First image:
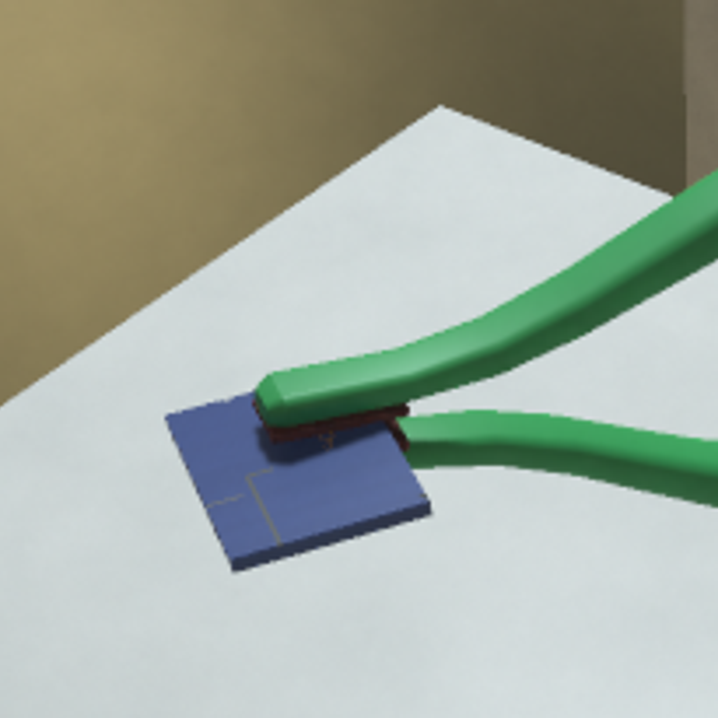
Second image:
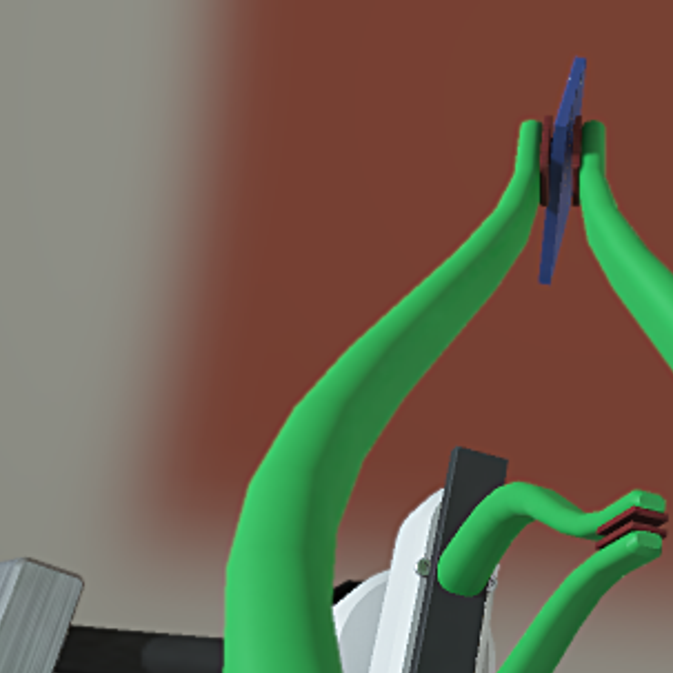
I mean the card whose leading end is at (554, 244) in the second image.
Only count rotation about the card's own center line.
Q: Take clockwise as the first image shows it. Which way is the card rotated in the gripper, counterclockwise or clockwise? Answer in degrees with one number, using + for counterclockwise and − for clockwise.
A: 7

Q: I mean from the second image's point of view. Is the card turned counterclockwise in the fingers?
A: No

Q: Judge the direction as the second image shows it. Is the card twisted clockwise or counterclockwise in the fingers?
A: Clockwise
